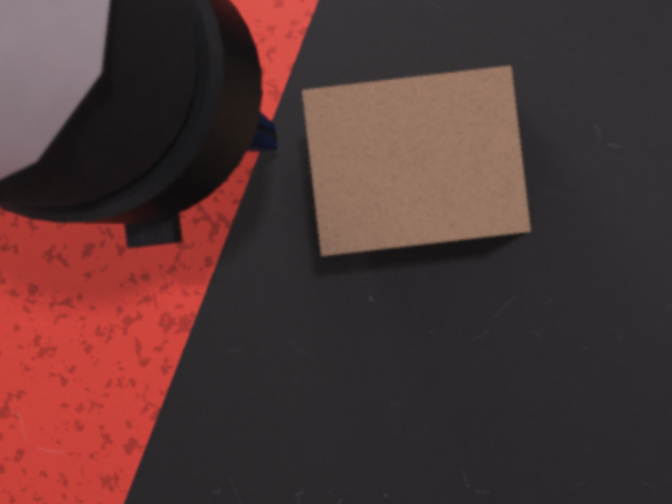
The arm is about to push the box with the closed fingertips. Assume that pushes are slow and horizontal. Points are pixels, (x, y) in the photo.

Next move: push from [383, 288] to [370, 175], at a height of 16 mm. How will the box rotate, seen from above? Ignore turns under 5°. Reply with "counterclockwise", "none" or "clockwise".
clockwise
